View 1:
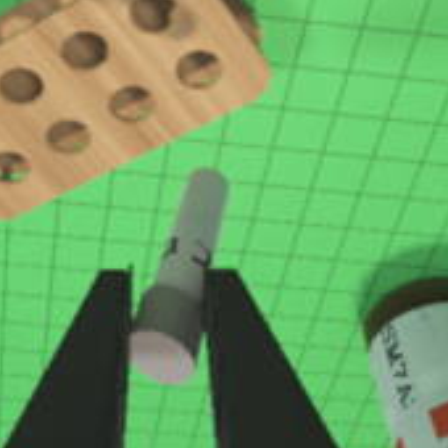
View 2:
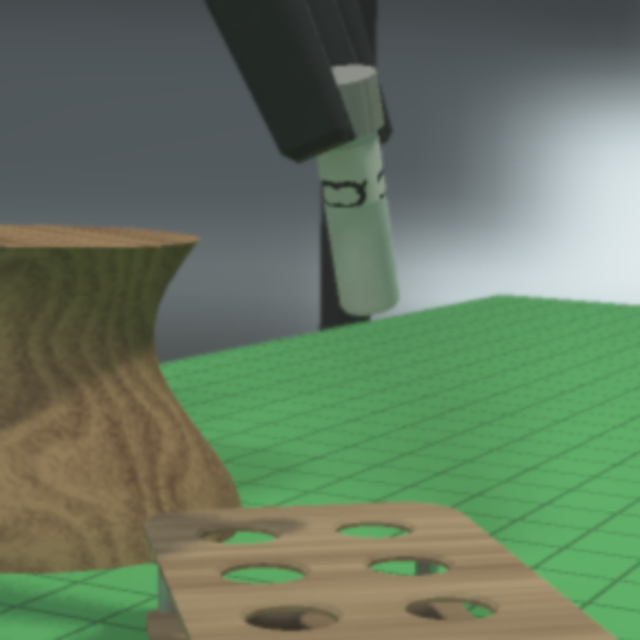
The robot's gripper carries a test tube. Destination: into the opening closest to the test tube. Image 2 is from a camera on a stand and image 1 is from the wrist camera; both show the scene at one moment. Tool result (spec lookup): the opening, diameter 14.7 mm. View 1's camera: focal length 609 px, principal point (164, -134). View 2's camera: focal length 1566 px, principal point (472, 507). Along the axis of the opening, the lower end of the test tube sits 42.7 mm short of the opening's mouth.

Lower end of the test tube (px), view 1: (209, 182)
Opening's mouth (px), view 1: (199, 70)
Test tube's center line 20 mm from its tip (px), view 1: (189, 252)
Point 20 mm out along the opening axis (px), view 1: (203, 118)
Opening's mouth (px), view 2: (374, 527)
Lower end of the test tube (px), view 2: (371, 304)
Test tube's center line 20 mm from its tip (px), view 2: (355, 201)
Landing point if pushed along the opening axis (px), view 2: (366, 526)
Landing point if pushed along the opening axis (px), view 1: (199, 66)
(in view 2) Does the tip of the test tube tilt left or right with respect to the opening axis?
Right
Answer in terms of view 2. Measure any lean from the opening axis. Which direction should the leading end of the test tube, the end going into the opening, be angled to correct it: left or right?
left
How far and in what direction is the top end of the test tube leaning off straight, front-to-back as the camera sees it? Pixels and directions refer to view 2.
15° toward the camera
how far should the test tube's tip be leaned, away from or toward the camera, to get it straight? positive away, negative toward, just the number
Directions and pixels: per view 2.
-15°
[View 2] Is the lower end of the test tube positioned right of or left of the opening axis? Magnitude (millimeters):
1.4 mm left
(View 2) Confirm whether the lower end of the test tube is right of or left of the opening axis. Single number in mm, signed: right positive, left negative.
-1.4
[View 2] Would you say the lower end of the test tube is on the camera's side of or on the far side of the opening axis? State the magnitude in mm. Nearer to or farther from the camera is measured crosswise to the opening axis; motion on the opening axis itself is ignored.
0.6 mm to the far side
